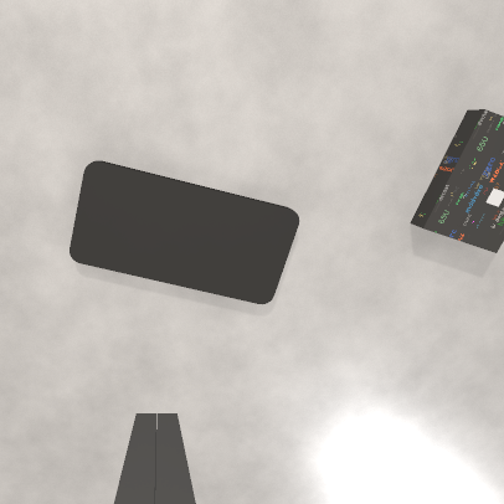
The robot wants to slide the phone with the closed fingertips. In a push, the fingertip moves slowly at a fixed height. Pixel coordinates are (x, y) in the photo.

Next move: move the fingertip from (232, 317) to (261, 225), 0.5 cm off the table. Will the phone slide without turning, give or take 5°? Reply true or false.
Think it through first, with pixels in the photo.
In the photo, it goes mostly up.
The center of mass is at (183, 235).
The push's line passes right of the center of mass.
Pushing up, right of the center of mass, turns it counterclockwise.
Answer: false
